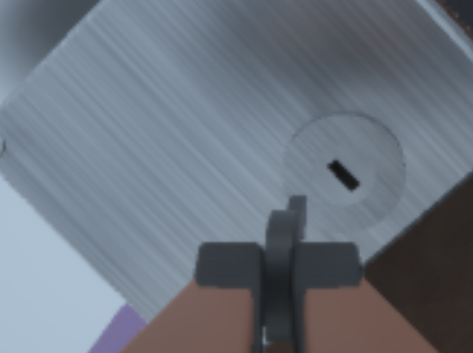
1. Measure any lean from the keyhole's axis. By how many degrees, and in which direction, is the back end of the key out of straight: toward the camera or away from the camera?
5°, toward the camera
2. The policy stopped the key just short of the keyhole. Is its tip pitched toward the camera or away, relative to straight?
Its tip is pitched away from the camera.
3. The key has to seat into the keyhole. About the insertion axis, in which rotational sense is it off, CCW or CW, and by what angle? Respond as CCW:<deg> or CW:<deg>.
CW:44
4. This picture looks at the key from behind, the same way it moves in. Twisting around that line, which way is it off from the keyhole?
Clockwise.
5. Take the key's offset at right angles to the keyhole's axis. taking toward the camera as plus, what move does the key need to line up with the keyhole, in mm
-1.1 mm
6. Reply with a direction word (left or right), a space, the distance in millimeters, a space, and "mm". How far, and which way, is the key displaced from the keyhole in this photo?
left 7.7 mm
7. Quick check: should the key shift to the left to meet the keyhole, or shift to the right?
It should shift to the right.
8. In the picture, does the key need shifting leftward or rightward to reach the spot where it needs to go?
It needs shifting rightward.
